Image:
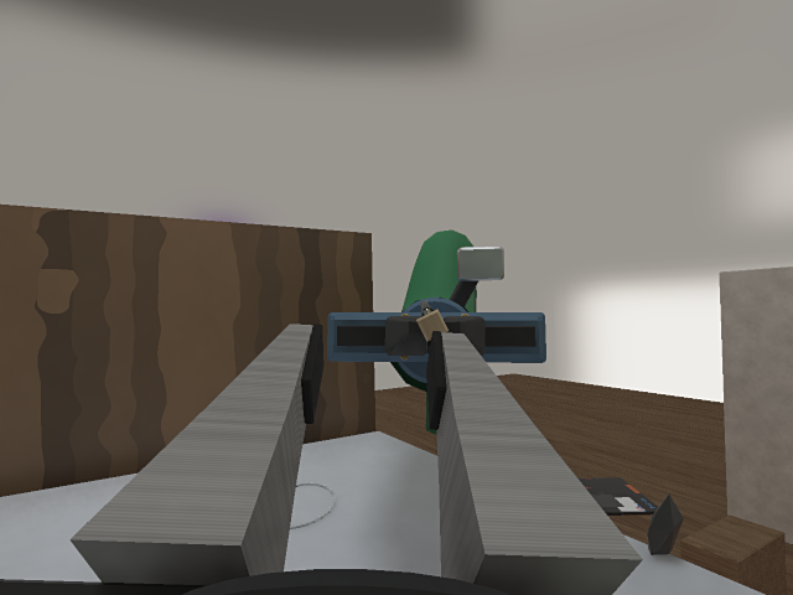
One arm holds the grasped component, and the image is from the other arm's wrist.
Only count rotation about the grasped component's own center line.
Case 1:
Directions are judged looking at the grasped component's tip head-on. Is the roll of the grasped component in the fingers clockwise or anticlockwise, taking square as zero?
Anticlockwise
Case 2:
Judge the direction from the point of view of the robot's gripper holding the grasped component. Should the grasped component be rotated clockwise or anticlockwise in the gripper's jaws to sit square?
Anticlockwise
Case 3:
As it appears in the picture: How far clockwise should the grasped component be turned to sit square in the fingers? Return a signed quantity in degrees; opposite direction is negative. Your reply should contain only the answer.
+26
